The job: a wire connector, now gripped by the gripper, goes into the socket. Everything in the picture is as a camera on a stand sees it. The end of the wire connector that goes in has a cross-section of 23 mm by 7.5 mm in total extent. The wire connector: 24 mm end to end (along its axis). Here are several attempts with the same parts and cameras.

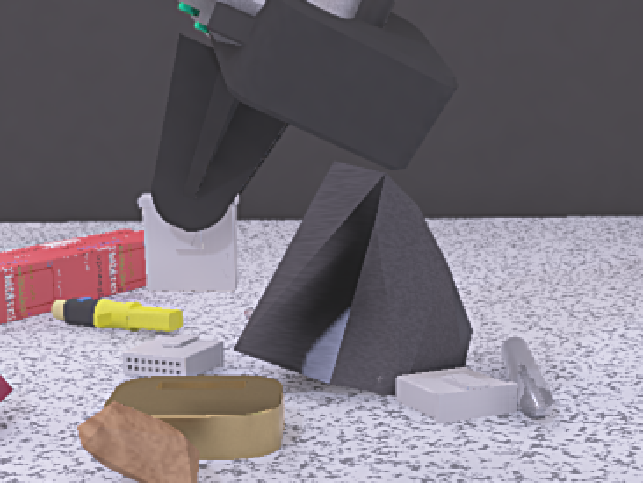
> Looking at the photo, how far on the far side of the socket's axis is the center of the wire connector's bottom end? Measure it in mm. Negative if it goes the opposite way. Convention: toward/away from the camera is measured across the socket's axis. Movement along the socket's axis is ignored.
1.5
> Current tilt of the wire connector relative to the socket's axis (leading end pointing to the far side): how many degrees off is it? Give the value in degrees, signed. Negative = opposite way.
5
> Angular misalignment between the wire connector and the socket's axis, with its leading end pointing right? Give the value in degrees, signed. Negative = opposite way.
1
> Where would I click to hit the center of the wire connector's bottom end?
(193, 287)
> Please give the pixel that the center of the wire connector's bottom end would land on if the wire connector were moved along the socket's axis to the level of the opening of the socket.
(196, 384)
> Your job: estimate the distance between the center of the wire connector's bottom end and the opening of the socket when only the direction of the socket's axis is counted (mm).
25.8 mm

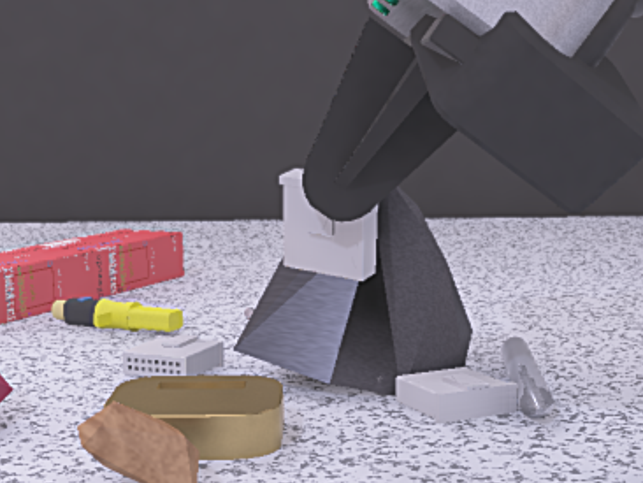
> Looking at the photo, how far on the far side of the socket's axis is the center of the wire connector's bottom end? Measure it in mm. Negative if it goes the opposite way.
-2.0
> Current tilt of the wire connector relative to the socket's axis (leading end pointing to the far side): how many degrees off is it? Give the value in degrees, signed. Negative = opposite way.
11
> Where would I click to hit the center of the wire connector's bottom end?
(329, 269)
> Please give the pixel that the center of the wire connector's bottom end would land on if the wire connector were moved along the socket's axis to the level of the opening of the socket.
(329, 384)
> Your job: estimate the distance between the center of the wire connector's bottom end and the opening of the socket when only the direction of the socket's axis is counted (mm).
30.2 mm

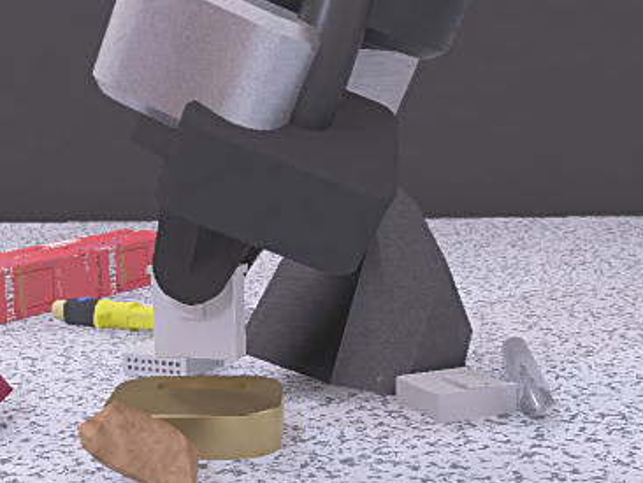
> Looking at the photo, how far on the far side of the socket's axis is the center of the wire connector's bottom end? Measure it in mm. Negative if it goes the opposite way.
-2.3
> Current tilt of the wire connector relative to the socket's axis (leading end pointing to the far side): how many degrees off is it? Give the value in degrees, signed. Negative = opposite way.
-2
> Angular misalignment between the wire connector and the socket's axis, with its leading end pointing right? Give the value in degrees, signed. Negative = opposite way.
0
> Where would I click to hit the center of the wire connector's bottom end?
(200, 356)
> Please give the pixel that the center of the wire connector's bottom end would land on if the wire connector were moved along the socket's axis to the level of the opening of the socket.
(201, 387)
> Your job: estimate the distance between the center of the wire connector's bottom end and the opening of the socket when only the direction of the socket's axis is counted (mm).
8.4 mm

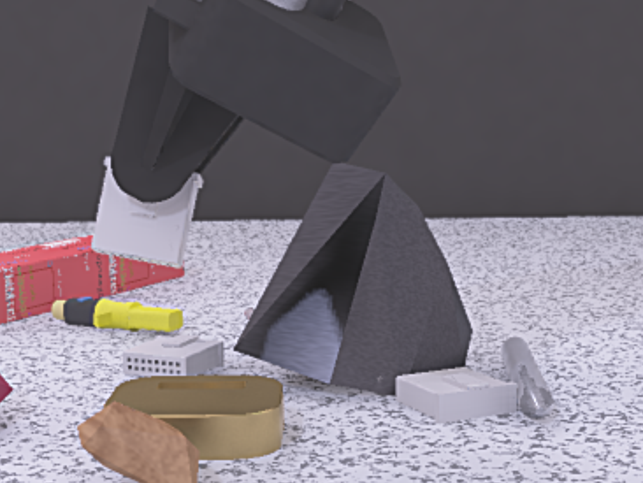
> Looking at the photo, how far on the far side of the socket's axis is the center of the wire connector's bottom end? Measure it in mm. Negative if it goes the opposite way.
2.9
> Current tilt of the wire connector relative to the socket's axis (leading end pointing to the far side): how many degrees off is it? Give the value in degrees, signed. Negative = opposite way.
-15
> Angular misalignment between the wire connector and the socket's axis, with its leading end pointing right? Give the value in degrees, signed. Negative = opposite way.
-14
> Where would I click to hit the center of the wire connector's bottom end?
(136, 258)
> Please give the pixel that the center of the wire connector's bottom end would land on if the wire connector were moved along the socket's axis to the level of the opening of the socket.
(142, 385)
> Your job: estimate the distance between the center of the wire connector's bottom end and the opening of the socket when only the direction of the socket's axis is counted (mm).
33.6 mm

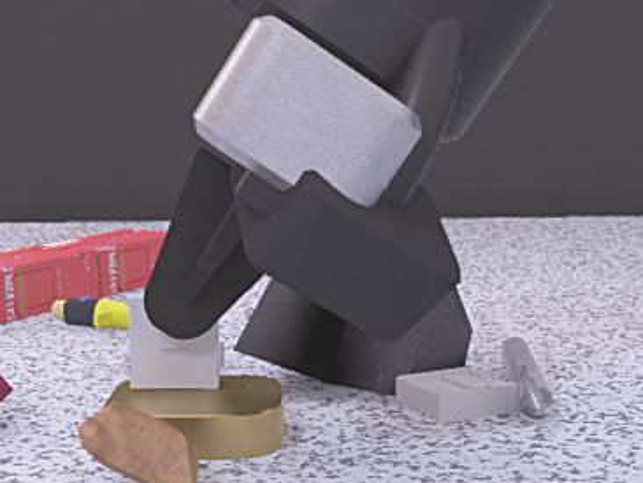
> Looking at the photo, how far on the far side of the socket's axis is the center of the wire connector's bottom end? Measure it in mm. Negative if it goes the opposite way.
-1.5
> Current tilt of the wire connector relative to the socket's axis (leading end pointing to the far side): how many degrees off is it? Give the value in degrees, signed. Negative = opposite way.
0
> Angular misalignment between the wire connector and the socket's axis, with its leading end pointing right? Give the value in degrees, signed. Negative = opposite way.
-2
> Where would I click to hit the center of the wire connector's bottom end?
(175, 385)
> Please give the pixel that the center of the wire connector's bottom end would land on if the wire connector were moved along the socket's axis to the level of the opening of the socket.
(175, 387)
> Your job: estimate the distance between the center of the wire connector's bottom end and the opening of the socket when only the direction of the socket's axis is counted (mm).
0.5 mm

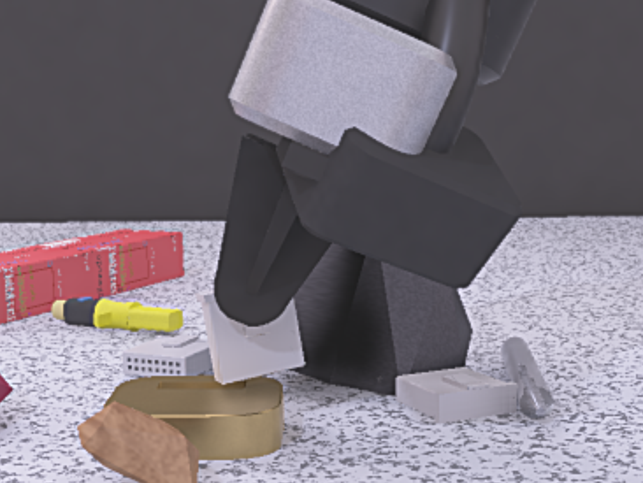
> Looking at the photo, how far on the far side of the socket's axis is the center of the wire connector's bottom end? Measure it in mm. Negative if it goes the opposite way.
-0.4
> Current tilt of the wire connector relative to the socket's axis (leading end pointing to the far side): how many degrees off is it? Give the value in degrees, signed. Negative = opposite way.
-3
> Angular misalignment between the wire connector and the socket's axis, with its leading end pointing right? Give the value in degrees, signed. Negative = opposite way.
9
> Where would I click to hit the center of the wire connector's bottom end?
(260, 373)
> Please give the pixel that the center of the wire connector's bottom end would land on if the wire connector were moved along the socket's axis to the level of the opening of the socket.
(260, 384)
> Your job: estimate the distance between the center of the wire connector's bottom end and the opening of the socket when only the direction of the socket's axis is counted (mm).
2.9 mm

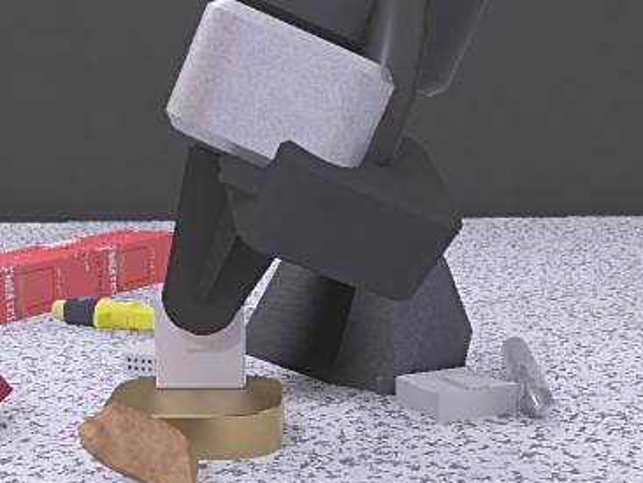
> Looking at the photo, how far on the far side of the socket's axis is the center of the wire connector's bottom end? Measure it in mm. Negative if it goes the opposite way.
0.0
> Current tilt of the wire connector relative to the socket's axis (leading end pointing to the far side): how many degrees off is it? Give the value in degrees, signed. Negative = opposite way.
0
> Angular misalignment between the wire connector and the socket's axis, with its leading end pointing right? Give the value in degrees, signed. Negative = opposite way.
0
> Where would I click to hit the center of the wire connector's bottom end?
(201, 384)
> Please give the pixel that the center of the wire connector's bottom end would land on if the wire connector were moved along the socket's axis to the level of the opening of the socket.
(201, 385)
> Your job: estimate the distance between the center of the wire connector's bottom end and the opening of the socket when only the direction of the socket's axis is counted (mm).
0.2 mm

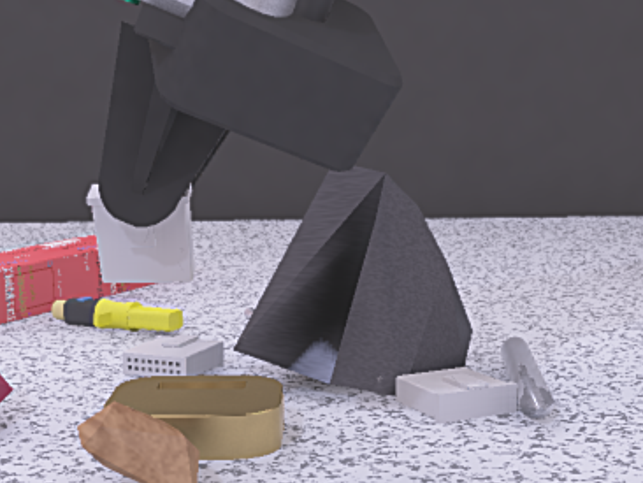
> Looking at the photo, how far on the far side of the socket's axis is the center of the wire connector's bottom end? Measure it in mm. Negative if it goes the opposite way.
-1.9
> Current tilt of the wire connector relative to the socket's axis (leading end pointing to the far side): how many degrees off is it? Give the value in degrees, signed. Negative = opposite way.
20
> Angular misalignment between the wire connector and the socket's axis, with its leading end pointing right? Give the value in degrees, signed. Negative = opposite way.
3
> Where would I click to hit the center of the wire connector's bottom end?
(149, 275)
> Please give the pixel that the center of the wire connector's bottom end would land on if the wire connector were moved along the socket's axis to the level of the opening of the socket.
(154, 389)
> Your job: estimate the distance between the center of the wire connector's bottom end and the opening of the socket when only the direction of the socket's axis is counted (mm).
29.7 mm
